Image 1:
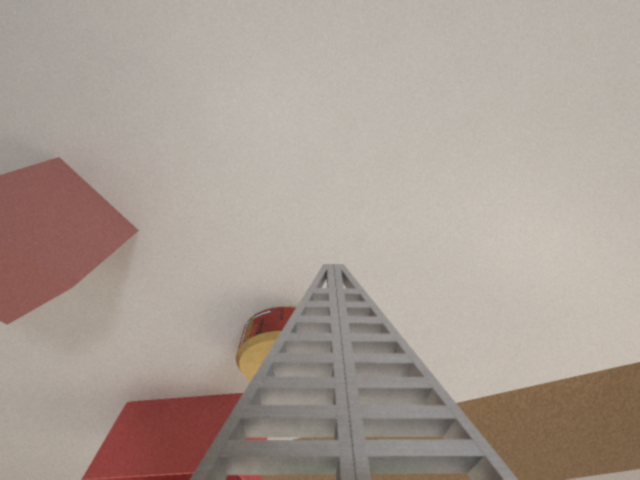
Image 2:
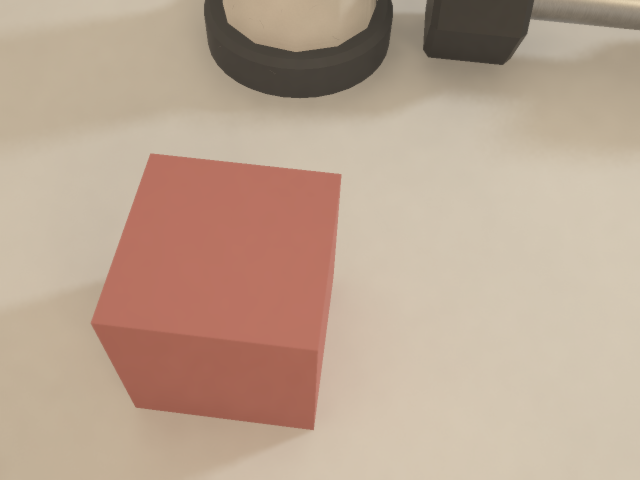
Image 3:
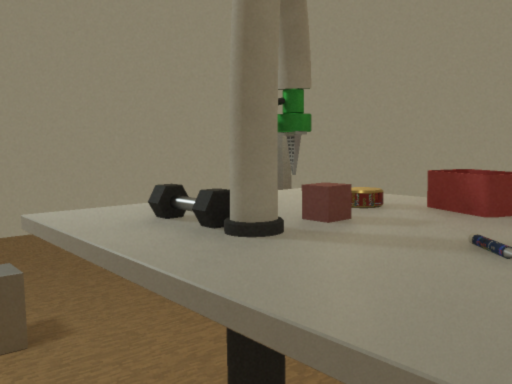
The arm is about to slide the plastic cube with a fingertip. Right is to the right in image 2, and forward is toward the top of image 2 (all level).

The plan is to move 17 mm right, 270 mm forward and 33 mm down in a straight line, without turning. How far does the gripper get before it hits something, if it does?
About 246 mm
